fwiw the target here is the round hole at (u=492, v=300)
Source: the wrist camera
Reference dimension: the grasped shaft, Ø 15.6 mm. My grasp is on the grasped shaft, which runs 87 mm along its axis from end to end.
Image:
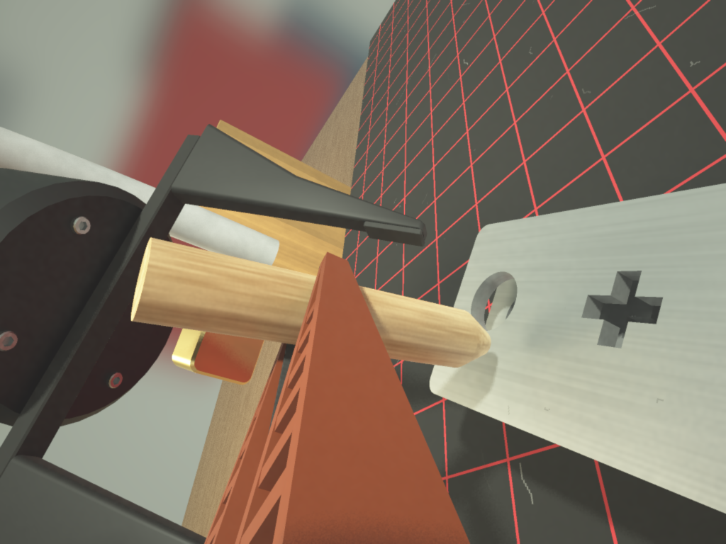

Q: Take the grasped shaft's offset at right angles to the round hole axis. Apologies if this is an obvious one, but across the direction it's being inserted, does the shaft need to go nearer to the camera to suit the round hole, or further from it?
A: further
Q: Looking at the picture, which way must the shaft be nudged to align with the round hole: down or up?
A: Up
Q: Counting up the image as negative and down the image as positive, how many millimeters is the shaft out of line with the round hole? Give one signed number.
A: +13 mm
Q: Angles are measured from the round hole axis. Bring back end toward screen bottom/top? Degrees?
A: Toward screen top, 8°
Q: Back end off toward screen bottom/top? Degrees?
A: Toward screen bottom, 8°
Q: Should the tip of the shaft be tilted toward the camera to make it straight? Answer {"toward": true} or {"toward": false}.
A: {"toward": true}
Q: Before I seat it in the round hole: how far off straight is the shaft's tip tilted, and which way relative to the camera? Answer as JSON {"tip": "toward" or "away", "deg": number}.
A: {"tip": "away", "deg": 8}
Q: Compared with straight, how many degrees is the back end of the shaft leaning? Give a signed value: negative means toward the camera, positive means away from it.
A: -8°
